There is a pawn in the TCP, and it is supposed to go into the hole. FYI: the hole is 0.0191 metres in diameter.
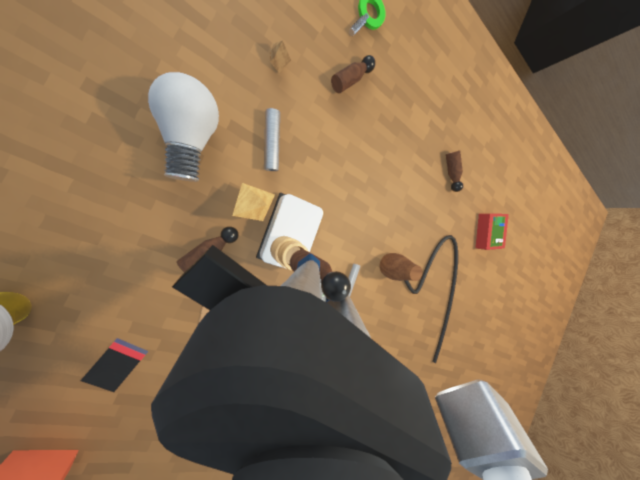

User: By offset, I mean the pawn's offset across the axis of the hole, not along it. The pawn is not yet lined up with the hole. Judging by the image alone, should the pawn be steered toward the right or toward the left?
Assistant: Toward the right

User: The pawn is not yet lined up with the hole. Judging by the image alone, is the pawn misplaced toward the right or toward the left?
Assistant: Toward the left

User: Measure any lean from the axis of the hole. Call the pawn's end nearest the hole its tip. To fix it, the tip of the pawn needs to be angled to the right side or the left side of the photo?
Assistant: It needs to be angled to the right side.

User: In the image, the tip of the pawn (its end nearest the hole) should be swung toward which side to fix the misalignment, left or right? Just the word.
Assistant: right

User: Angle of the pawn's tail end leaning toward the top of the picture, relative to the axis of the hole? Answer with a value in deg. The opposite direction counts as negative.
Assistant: -5.0

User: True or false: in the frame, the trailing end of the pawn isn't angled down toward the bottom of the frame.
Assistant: False

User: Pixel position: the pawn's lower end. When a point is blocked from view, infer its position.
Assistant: [300, 261]

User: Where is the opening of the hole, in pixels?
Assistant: [296, 257]

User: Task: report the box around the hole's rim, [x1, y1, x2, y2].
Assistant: [285, 246, 307, 268]

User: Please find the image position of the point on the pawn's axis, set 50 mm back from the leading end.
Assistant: [335, 285]

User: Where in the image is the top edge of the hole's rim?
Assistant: [296, 246]

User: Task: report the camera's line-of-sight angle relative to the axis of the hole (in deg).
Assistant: 20.4°

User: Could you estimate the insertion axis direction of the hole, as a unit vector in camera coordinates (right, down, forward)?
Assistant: [-0.39, -0.11, 0.91]

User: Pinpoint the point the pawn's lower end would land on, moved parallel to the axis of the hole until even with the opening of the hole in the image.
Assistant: [294, 257]

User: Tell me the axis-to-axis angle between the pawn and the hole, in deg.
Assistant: 7.0°
